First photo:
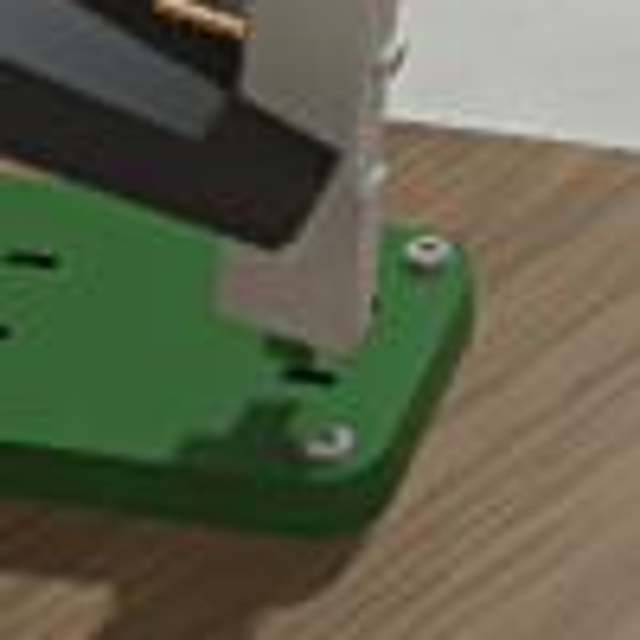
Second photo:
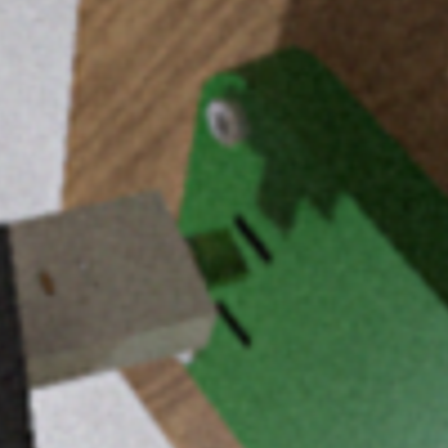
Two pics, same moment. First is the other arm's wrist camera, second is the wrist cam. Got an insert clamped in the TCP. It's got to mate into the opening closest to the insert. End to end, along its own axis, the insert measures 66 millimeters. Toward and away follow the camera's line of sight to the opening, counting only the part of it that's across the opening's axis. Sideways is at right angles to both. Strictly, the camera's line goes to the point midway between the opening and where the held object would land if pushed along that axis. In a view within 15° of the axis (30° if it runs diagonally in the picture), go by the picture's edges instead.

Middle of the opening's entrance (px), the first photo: (308, 377)
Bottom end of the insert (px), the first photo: (289, 359)
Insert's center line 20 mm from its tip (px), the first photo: (303, 208)
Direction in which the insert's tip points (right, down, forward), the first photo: [-0.18, 0.73, 0.66]
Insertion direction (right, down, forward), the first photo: [-0.03, 0.78, 0.62]
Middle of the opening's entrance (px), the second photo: (252, 239)
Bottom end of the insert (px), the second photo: (238, 253)
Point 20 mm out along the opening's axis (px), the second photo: (71, 319)
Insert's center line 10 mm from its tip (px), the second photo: (139, 277)
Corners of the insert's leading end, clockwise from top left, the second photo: (228, 225), (251, 272), (247, 281), (225, 234)
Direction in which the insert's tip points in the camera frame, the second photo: [0.95, -0.16, 0.26]
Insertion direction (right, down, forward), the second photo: [0.89, -0.29, 0.35]
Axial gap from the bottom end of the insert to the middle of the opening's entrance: 2.9 mm
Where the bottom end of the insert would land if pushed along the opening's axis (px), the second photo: (263, 241)
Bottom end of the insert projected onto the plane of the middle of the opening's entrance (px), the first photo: (291, 382)
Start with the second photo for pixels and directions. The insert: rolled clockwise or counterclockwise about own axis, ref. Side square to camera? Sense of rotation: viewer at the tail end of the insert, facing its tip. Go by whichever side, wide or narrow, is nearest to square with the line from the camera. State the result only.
Counterclockwise
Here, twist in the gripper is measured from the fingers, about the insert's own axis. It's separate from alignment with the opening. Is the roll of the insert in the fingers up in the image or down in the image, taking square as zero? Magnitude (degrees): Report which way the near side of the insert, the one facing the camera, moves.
Unclear from this view: somewhere between 2.0° up and 30.0° down. A closer look or another angle would help.
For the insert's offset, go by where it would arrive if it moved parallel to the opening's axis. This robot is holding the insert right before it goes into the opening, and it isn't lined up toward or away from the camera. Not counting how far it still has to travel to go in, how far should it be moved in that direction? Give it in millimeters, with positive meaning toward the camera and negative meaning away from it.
-1.8 mm
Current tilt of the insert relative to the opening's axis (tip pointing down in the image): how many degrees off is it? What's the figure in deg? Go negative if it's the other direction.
9.4
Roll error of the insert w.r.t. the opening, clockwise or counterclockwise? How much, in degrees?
Can't tell exactly from this view: somewhere between 21.0° clockwise and 12.0° counterclockwise. A closer look or another angle would help.
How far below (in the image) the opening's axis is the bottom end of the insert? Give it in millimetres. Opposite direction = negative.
0.6
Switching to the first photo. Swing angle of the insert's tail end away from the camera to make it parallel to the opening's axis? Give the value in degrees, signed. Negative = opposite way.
5.6
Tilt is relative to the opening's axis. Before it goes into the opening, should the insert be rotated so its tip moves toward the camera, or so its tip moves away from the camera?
It should be rotated so its tip moves toward the camera.
